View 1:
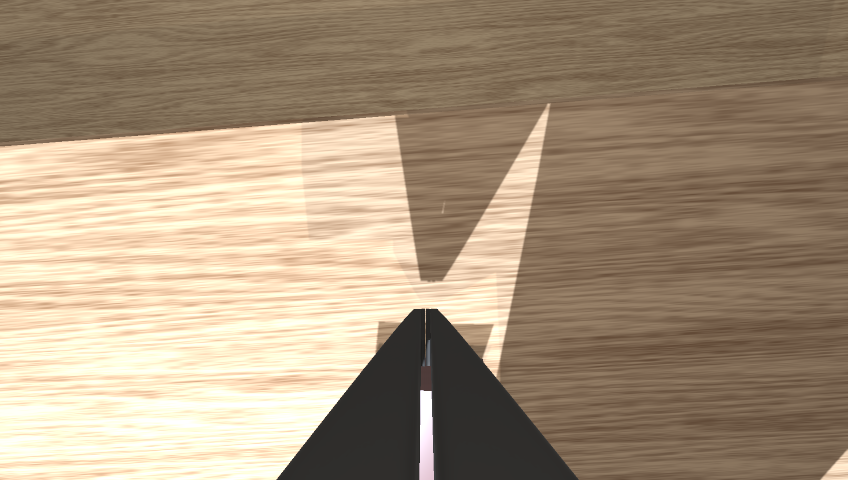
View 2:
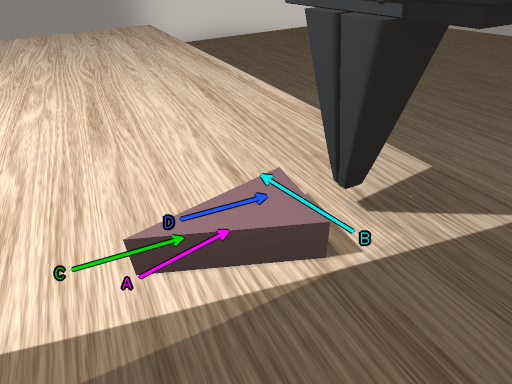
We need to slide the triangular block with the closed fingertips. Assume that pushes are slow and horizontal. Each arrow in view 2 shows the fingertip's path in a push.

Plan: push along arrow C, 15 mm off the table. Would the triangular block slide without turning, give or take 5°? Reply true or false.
true
